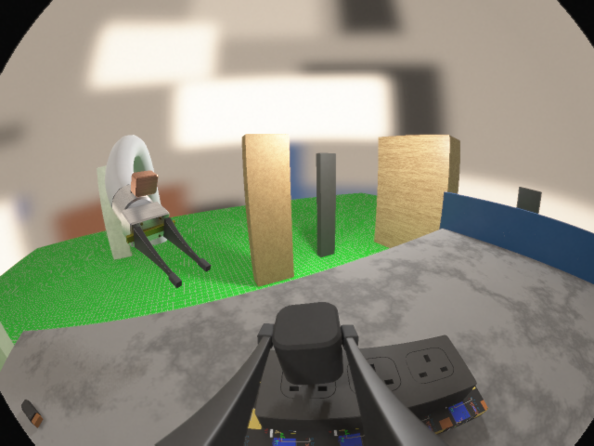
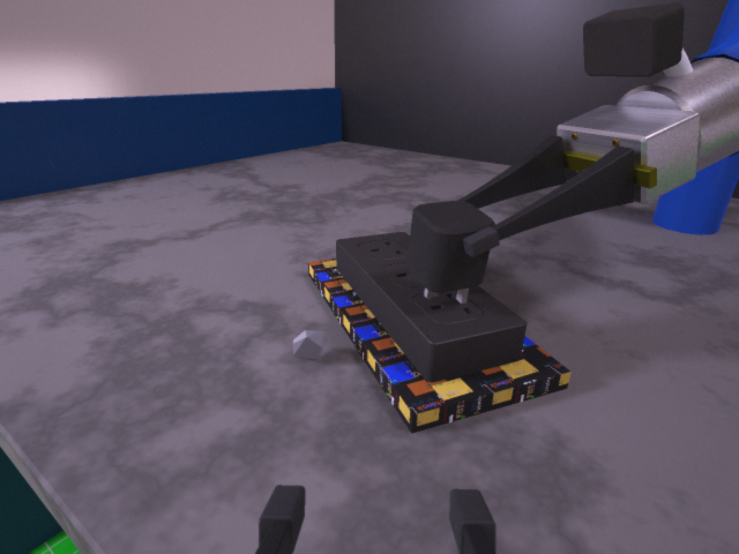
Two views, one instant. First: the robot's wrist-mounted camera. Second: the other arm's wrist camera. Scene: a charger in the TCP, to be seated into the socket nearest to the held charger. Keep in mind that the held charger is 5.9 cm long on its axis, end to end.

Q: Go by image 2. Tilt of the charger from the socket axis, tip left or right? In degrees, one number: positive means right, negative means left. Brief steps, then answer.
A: Tip at (440, 294)
50 mm back along its center line: (451, 227)
If it were straight, that would be at (447, 223)
The difference has a component of 4.9 px right
At about 1.63 px/mm, that's 4.9 / 1.63 = 3.0 mm
Its rear end leans asin(3.0 / 50) = 3° that way, so its tip points left
=> -3

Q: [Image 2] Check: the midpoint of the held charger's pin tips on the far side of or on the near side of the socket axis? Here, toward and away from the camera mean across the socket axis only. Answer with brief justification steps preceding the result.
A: Image 2: tip at (440, 294), socket at (447, 305)
Image 1: tip at (316, 373), socket at (308, 379)
Let g be the gap along the axis, d the offset away from image 2's camera, and s the offset to the right in image 2
s ≈ -5.1 mm
In image 2 it looks 6.8 mm out along the axis: 0.88 g + 0.47 d = 6.8
In image 1 it looks 6.4 mm across the axis (right is positive): 0.83 d - 0.56 s = 6.4
Solving: g = 5.4 mm, d = 4.3 mm
=> far side

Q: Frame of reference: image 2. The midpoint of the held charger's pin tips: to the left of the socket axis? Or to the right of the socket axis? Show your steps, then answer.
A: Tip at (440, 294), socket at (447, 305)
Gap along the axis ≈ 5.4 mm
Pushed straight in, it lands at (439, 301)
Its miss has a component of 7.6 px left
Scale that way ≈ 1.5 px/mm
Offset = 7.6 / 1.5 = 5.1 mm
=> left

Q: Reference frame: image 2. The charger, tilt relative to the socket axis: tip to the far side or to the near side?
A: far side
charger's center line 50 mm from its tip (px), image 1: (307, 331)
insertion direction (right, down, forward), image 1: [0.02, 0.95, 0.31]
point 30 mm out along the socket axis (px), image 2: (451, 264)
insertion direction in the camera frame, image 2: [-0.02, 0.90, 0.43]
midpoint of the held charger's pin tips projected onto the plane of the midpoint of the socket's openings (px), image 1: (316, 377)

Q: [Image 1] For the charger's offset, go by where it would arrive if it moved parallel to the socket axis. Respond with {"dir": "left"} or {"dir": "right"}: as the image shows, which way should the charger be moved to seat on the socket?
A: {"dir": "left"}

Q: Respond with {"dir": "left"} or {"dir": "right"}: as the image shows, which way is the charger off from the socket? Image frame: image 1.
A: {"dir": "right"}
